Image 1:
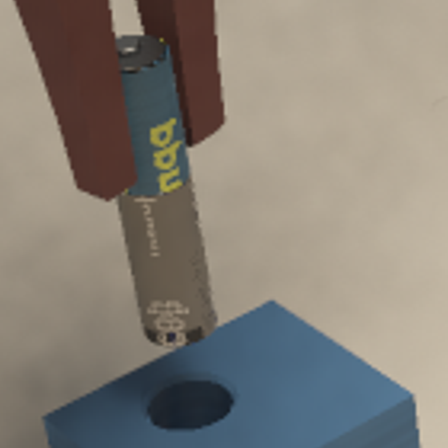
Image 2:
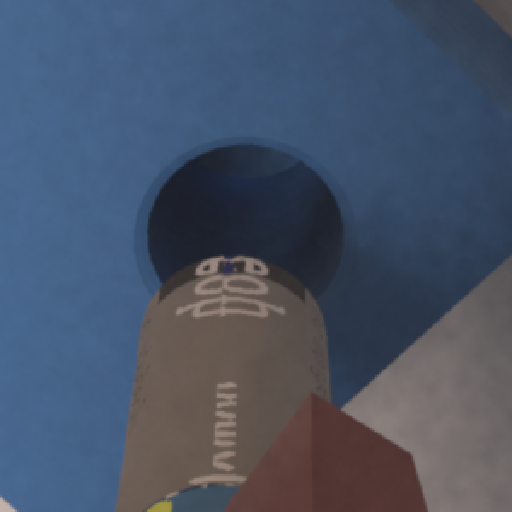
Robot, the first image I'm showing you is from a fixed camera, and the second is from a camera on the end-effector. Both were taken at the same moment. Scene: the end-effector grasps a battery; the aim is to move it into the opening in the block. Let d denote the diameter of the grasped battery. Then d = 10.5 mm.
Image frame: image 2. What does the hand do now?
It's lined up and straight, so guide it straight in.
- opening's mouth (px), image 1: (189, 401)
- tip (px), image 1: (180, 327)
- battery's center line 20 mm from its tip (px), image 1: (157, 208)
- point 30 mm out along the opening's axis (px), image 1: (156, 227)
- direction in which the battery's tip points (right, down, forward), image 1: [0.04, 0.77, 0.63]
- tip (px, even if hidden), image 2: (233, 338)
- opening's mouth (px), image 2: (245, 242)
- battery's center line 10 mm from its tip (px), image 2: (230, 424)
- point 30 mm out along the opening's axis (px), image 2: (239, 486)
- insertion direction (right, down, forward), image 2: [0.03, -0.26, 0.96]
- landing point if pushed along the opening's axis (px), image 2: (236, 250)
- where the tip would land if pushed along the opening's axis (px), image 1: (194, 399)
